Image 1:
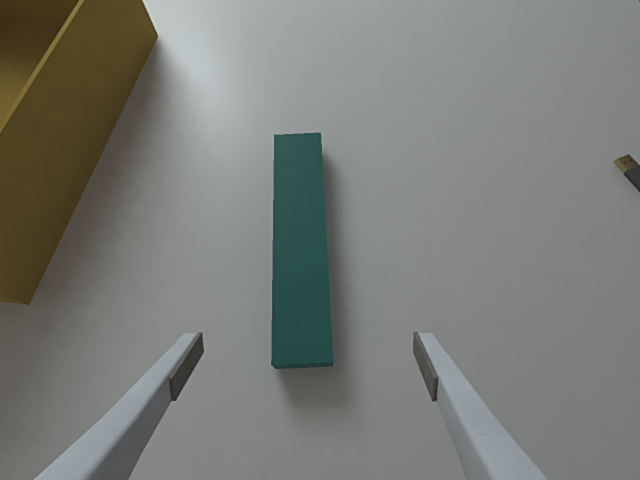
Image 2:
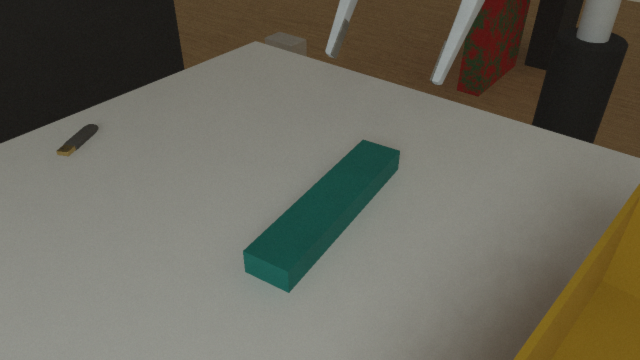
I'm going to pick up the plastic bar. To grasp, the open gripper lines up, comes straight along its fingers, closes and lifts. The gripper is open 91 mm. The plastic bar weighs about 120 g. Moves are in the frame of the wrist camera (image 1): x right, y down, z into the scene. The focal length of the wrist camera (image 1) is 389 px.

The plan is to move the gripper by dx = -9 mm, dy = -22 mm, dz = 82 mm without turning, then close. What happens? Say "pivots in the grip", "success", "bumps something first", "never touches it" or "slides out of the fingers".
never touches it

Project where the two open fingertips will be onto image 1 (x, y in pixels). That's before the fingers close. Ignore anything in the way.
[227, 274] and [368, 273]
